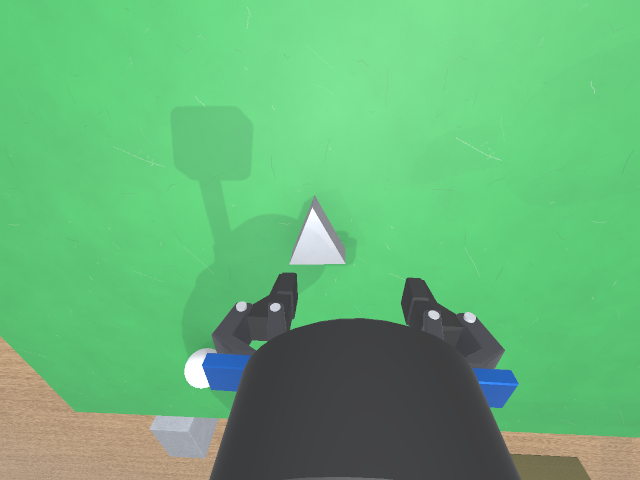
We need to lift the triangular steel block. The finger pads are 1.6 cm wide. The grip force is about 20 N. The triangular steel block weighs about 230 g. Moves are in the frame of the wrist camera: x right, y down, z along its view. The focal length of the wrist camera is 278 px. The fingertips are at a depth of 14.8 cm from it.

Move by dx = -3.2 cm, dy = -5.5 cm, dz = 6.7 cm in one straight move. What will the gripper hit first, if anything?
Nothing

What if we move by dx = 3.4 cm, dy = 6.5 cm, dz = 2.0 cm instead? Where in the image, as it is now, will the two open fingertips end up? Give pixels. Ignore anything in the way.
[355, 387] and [449, 392]
